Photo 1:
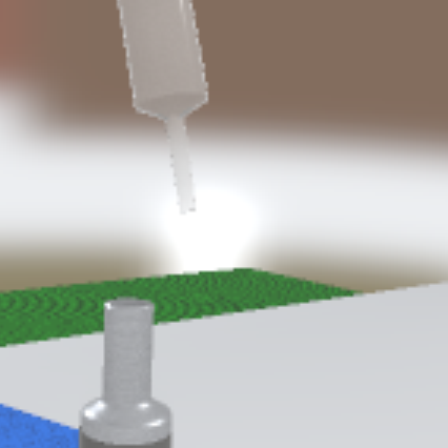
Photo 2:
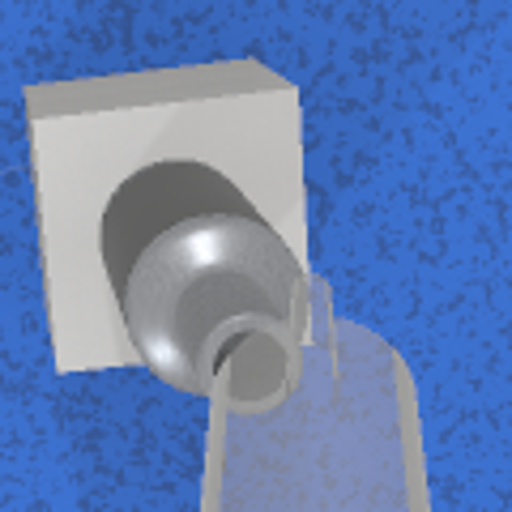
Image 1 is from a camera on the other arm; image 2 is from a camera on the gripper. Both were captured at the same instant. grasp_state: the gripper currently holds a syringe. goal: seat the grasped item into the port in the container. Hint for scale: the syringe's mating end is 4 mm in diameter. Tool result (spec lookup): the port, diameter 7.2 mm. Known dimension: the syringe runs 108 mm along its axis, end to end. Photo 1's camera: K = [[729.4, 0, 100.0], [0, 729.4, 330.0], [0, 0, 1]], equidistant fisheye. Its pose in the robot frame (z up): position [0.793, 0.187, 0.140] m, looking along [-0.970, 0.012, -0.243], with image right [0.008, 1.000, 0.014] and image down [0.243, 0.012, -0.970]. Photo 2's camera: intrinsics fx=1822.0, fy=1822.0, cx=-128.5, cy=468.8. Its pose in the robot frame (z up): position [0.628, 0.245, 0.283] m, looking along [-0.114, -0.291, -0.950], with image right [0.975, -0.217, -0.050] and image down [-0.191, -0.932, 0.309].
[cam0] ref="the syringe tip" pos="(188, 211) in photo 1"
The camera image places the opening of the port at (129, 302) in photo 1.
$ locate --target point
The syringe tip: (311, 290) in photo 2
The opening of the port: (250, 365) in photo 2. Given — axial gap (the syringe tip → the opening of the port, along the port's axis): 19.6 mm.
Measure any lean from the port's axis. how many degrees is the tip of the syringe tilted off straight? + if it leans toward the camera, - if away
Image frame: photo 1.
+10°
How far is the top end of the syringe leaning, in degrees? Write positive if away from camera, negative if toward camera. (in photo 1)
+10°
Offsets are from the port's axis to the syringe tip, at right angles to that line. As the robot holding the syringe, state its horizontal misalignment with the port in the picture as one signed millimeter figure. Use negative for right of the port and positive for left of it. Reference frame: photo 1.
-11.5 mm
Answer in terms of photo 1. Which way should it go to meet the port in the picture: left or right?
Left
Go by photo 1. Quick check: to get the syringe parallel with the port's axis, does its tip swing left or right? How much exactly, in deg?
Left, 10 deg
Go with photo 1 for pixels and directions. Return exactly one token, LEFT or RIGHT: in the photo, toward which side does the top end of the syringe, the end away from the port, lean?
LEFT
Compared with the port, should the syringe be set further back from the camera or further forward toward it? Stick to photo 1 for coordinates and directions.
Further back
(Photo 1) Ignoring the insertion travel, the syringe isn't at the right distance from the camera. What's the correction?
Move it farther from the camera.
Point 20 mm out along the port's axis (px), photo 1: (131, 206)
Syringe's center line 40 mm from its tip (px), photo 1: (158, 22)
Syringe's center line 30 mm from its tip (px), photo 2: (313, 456)
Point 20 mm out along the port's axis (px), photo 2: (284, 424)
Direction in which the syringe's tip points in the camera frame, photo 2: [0.20, -0.48, 0.86]
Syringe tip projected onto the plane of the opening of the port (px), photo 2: (274, 246)
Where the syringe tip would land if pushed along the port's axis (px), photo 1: (185, 307)
